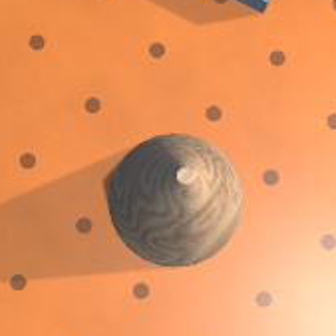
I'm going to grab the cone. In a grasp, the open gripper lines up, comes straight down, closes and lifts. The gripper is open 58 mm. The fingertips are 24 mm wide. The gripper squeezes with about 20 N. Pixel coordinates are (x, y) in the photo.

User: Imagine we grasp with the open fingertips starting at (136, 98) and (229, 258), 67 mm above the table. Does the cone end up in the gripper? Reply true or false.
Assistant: false
